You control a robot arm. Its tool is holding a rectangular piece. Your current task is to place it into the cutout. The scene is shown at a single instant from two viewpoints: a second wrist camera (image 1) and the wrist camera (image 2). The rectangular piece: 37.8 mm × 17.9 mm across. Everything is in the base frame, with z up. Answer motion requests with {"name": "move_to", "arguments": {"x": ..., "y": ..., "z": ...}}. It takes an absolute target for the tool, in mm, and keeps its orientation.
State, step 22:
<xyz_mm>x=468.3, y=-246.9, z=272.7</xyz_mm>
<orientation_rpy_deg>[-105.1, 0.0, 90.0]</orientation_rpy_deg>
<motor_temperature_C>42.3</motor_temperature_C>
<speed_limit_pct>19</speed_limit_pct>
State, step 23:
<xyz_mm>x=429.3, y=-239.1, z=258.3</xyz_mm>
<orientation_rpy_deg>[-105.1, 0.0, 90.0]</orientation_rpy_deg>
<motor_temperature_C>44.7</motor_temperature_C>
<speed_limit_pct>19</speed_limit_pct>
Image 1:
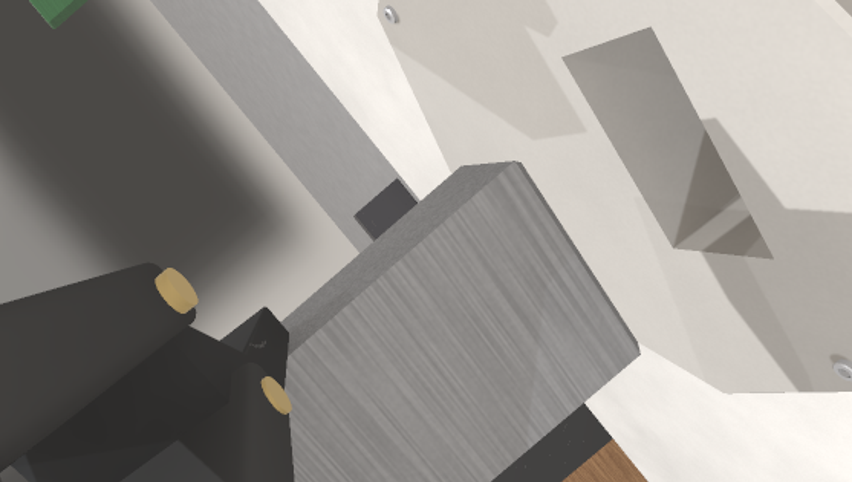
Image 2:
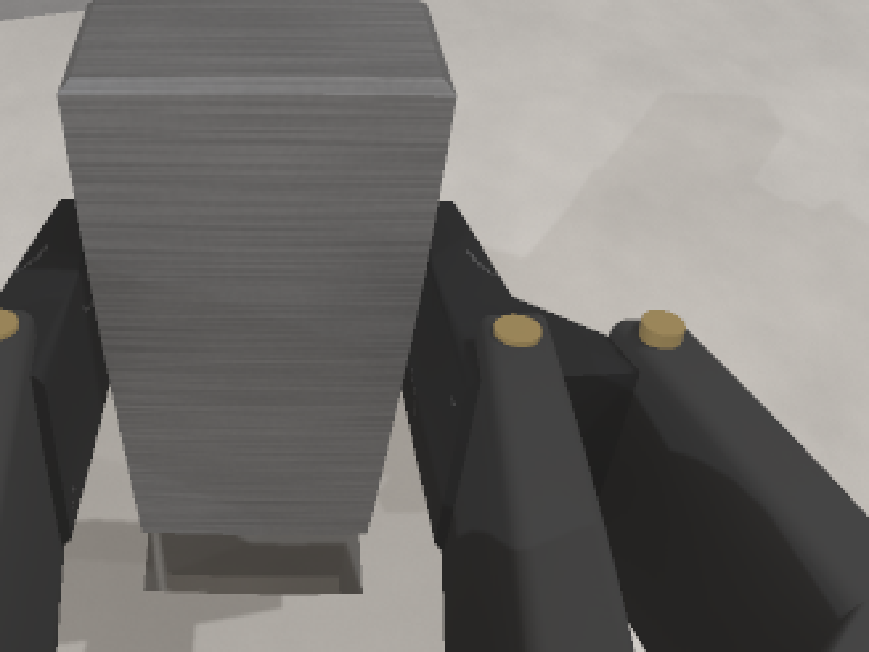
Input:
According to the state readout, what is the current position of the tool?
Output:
x=429.3, y=-239.1, z=258.3
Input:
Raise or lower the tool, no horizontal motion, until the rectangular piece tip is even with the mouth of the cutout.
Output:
{"name": "move_to", "arguments": {"x": 429.3, "y": -239.1, "z": 233.9}}
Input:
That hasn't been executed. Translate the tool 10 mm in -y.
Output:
{"name": "move_to", "arguments": {"x": 429.3, "y": -249.1, "z": 258.3}}
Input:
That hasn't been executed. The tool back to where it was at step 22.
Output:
{"name": "move_to", "arguments": {"x": 468.3, "y": -246.9, "z": 272.7}}
